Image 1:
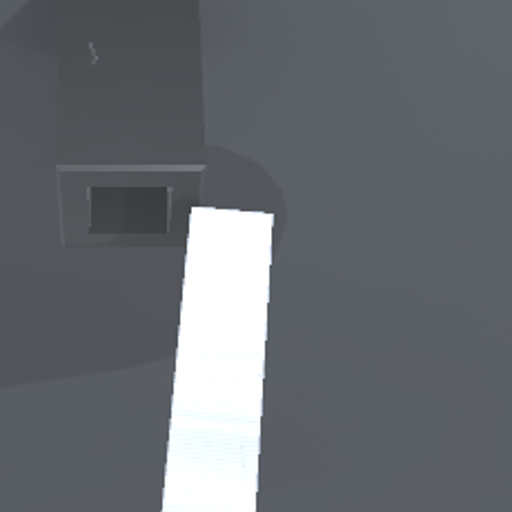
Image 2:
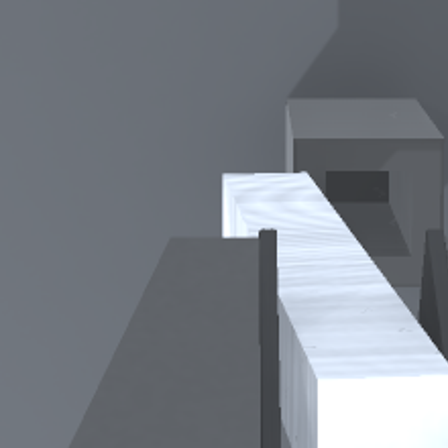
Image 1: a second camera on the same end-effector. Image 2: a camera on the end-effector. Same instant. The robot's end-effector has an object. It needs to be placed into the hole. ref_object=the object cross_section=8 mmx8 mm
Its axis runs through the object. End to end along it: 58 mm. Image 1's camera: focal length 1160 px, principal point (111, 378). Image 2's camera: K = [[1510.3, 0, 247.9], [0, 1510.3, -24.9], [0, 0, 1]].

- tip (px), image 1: (228, 232)
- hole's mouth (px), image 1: (129, 211)
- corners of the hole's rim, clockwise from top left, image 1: (88, 187), (172, 187), (168, 233), (89, 233)
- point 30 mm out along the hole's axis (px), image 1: (131, 487)
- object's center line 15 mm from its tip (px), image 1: (218, 364)
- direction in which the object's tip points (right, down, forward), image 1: [0.11, -0.90, 0.43]
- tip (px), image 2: (264, 215)
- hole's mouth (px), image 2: (368, 213)
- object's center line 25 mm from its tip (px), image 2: (303, 287)
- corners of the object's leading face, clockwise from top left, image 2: (222, 174), (306, 172), (306, 255), (222, 257)
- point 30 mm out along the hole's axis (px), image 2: (399, 303)
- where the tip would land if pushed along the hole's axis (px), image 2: (264, 209)
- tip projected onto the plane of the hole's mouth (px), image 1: (227, 213)
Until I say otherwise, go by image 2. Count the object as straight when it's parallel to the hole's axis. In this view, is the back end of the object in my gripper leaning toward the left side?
No
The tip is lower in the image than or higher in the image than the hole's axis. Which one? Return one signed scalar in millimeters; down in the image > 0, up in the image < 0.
-0.4
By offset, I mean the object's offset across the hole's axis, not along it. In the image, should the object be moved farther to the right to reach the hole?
Yes
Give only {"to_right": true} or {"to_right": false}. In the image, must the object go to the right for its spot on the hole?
{"to_right": true}
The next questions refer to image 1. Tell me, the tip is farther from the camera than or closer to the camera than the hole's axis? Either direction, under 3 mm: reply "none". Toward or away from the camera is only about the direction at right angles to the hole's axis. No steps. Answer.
none
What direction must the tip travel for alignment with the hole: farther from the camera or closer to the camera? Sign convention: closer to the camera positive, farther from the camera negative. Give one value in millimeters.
1.1
